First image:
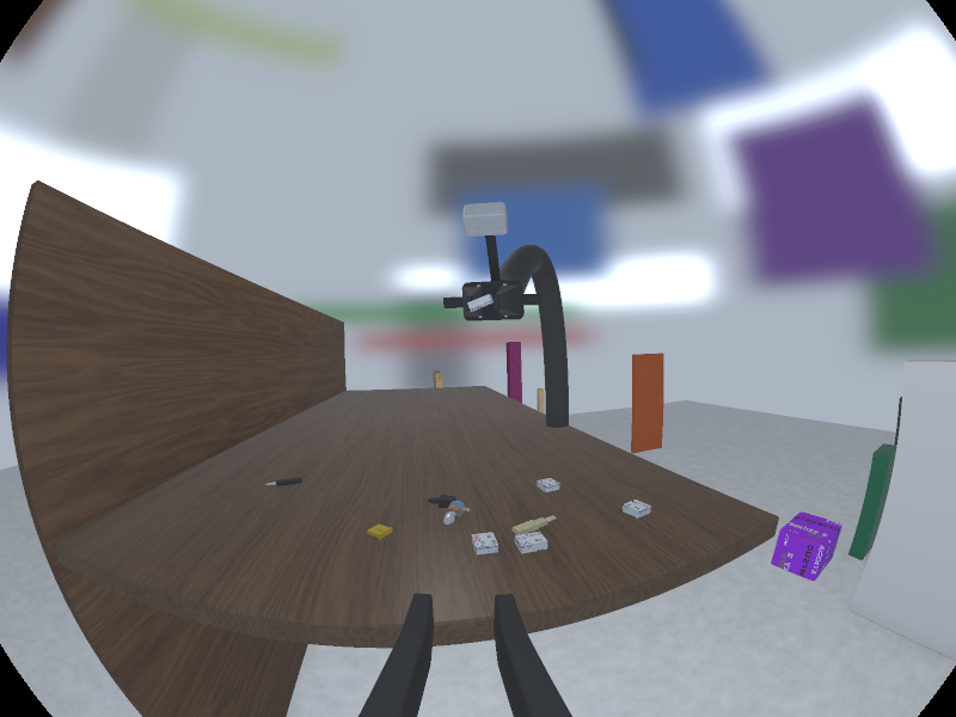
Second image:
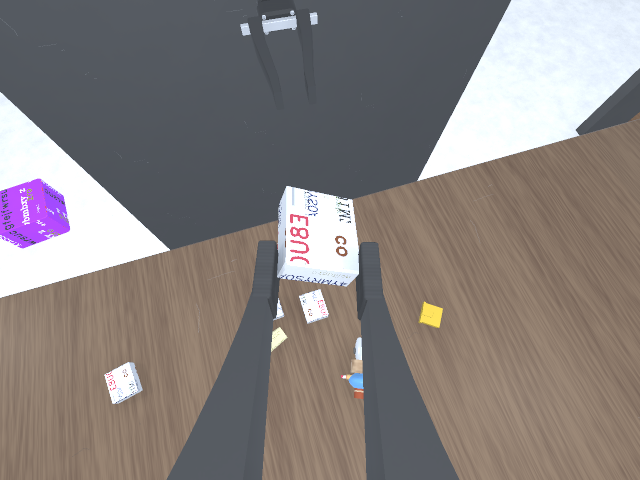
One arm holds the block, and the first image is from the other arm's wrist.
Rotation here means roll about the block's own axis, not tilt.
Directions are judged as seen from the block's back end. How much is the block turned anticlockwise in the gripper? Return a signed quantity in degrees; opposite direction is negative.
-19
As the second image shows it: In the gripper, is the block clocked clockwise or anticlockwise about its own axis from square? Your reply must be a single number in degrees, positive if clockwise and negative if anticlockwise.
19
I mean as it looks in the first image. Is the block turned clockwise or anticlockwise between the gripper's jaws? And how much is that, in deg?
Anticlockwise, 19°
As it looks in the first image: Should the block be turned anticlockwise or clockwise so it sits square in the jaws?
Clockwise
